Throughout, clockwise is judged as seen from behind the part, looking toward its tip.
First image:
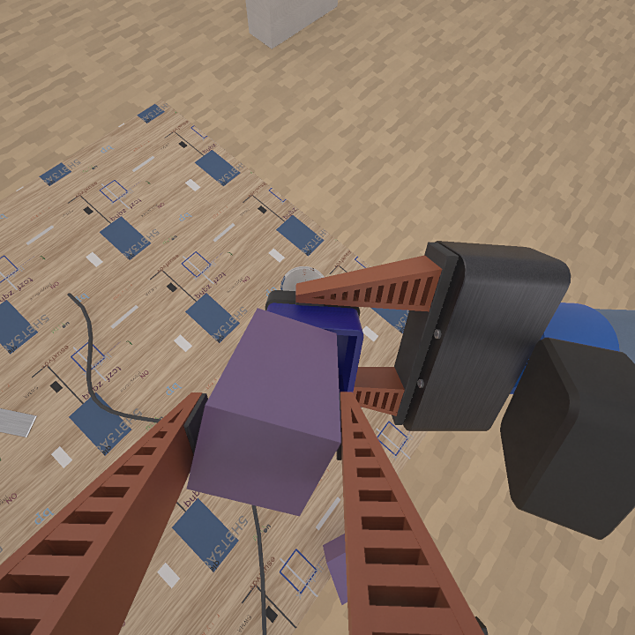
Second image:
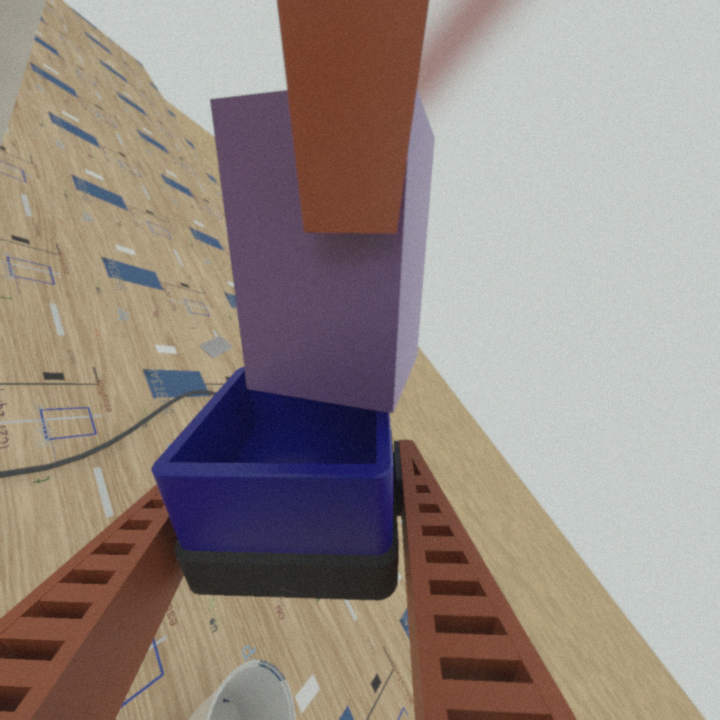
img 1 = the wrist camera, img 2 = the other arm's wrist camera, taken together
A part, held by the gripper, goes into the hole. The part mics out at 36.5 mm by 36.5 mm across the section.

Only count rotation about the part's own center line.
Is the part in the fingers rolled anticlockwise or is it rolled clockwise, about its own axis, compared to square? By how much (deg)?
21 degrees clockwise

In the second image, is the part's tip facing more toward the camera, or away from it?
away

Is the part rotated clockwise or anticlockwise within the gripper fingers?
clockwise
